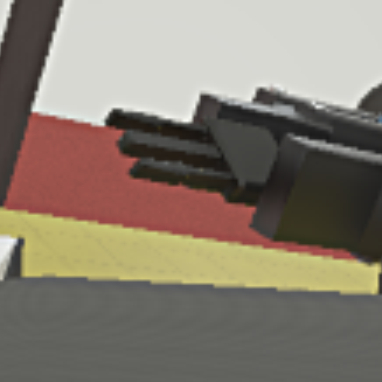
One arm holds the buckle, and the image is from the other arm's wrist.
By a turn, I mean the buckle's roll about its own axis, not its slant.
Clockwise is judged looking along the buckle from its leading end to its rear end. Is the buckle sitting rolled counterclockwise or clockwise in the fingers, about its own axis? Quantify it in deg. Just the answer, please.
Clockwise, 27 degrees

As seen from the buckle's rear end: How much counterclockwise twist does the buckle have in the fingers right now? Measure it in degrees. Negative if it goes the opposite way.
27

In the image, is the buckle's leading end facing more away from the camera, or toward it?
Toward

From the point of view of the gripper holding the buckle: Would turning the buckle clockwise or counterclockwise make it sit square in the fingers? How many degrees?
Clockwise, 27 degrees
